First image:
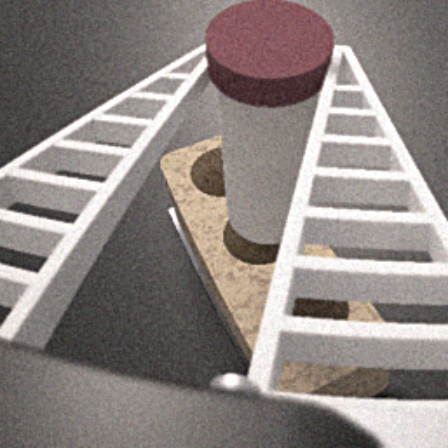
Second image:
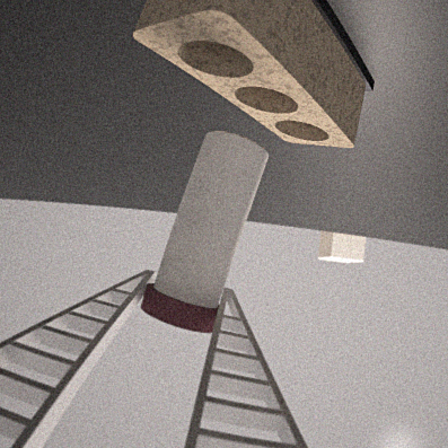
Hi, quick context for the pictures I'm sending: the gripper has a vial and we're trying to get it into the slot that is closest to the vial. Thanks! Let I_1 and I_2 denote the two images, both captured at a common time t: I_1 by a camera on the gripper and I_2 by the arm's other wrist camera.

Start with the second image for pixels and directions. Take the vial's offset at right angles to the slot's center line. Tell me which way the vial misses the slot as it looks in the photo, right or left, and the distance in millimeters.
Left, 7.1 millimeters
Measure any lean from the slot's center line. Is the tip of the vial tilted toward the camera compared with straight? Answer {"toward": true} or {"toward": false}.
{"toward": false}
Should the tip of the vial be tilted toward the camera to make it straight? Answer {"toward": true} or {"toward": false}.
{"toward": true}
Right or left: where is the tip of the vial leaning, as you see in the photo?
right
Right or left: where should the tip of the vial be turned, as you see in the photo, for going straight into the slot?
left
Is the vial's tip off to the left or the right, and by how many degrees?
The right, 6°
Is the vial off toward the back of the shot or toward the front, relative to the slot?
Toward the front
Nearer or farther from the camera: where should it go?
farther
